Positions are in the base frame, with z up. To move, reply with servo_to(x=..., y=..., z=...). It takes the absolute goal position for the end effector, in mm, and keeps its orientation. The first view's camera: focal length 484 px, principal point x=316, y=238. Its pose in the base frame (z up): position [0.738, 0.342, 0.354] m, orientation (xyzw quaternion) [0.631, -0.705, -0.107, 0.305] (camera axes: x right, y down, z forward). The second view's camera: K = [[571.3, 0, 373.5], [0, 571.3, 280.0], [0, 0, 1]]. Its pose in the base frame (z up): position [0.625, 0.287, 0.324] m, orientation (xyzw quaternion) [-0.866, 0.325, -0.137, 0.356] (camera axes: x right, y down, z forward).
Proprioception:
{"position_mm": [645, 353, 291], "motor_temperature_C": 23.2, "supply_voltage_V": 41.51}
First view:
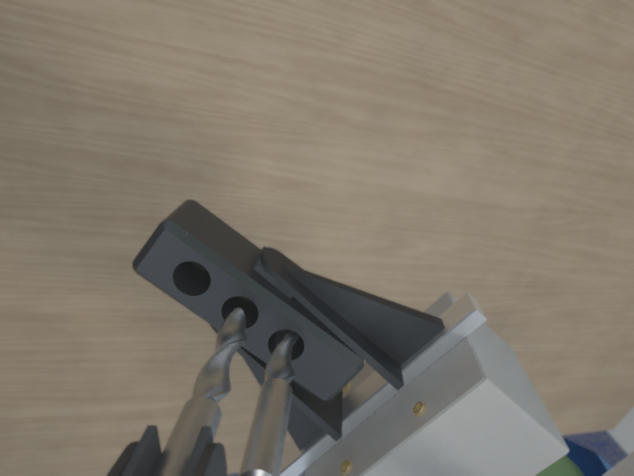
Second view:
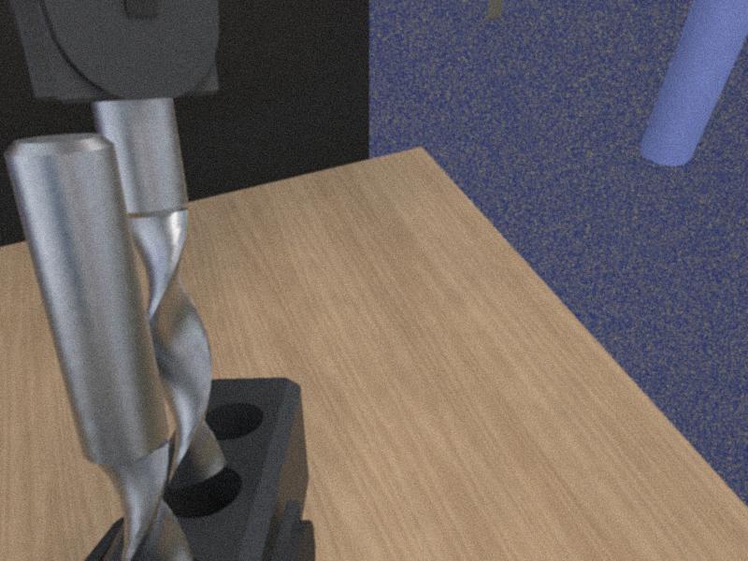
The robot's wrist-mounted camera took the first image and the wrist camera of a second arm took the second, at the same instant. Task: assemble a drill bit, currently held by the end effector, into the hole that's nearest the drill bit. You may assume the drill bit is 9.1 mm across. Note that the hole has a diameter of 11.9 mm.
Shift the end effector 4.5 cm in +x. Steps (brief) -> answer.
Now at [645, 353, 291]
Move by [45, 0, 0]
x: 645 + 45 = 690
y: 353 + 0 = 353
z: 291 + 0 = 291
Answer: servo_to(x=690, y=353, z=291)

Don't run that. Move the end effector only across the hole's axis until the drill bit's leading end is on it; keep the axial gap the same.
servo_to(x=645, y=354, z=291)
